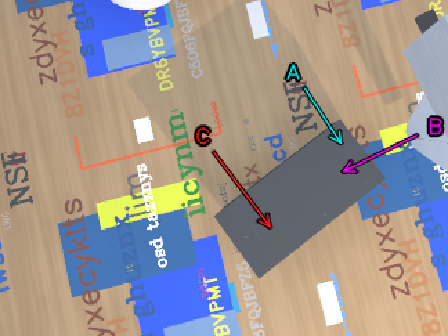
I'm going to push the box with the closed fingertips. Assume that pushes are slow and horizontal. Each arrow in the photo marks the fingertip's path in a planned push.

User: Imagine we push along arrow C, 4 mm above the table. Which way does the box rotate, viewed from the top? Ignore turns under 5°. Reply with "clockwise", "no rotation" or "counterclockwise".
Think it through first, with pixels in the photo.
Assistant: The push goes from (213, 152) to (269, 226).
In the photo, it goes mostly down.
The center of mass is at (299, 193).
The push's line passes left of the center of mass.
Pushing down, left of the center of mass, turns it counterclockwise.
Answer: counterclockwise
